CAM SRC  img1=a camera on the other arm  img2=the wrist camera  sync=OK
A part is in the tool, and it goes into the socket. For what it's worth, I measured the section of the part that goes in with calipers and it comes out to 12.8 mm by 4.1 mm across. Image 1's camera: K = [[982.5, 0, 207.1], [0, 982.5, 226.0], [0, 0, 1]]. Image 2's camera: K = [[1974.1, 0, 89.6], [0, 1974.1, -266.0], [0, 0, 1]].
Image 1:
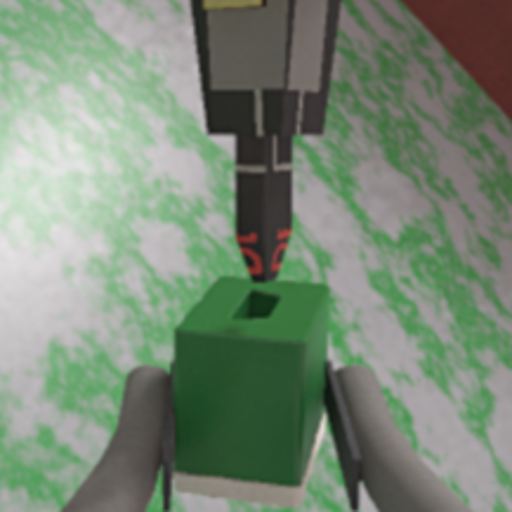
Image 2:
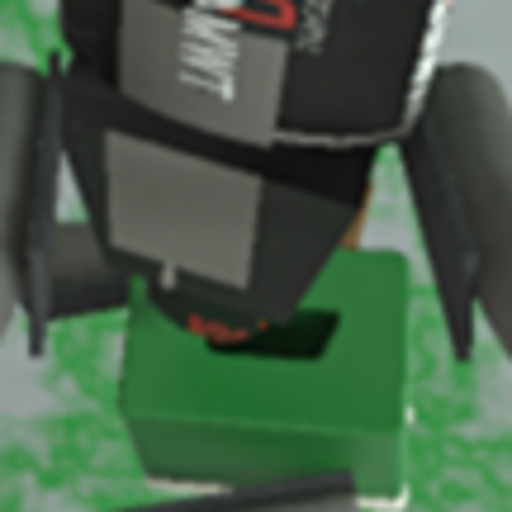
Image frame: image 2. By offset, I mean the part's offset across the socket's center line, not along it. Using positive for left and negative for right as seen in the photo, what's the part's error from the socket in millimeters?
+5.7 mm
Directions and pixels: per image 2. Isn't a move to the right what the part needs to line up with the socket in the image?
Yes
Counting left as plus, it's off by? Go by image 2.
5.7 mm
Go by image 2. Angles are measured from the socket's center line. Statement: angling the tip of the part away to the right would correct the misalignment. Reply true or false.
true
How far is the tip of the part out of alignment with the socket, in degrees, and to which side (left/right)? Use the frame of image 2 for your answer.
7.8 degrees, left
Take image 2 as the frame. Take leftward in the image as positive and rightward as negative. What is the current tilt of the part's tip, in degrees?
7.8°
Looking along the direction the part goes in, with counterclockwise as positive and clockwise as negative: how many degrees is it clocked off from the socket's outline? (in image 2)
-11.8°
